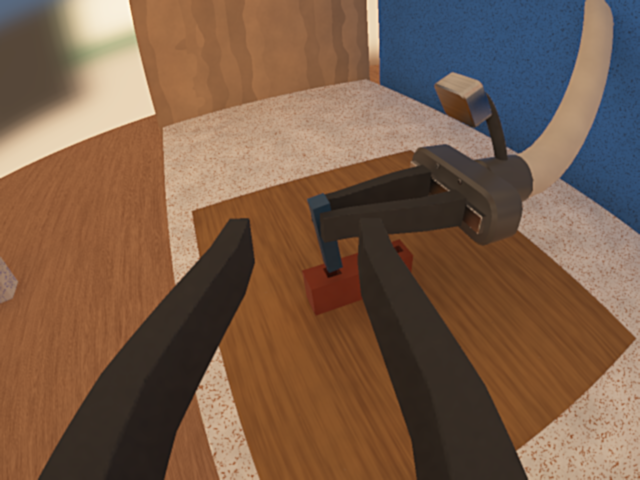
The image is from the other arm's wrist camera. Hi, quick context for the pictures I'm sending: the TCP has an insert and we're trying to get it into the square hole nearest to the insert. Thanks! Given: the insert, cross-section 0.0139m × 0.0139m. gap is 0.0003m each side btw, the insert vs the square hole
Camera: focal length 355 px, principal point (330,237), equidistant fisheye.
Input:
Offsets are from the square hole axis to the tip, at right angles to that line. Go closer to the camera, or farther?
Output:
Farther.
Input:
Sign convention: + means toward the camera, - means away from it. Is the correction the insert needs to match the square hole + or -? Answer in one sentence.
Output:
The correction is -.
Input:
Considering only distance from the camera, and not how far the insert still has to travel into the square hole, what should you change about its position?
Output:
Move it farther from the camera
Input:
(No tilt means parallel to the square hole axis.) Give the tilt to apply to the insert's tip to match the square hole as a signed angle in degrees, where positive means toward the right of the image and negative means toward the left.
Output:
-5.2°
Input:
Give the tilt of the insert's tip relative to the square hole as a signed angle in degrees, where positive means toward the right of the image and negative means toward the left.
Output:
+5.2°
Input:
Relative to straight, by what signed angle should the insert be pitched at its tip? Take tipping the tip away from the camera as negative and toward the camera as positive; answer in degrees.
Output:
+7.4°
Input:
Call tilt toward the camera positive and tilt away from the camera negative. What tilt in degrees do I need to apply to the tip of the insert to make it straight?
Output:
+7.4°
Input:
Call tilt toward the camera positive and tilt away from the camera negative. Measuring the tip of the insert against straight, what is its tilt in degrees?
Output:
-7.4°
